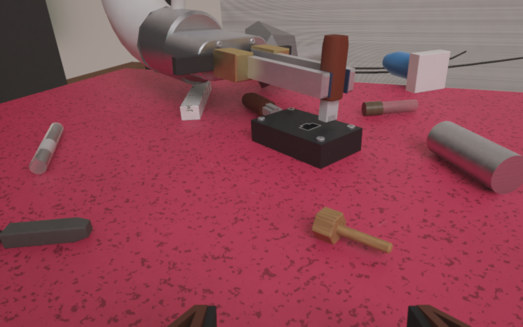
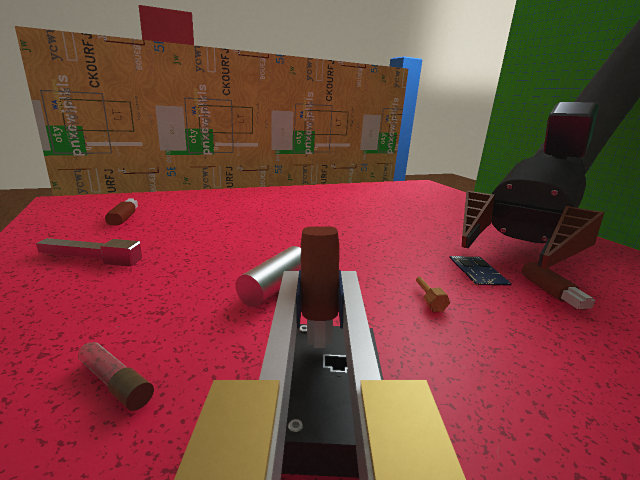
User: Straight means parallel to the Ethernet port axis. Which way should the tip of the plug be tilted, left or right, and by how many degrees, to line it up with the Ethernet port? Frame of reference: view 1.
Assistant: Right, 4.0 degrees
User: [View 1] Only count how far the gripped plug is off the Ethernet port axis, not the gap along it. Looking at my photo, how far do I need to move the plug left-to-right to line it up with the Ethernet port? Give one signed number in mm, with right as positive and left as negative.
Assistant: -12 mm
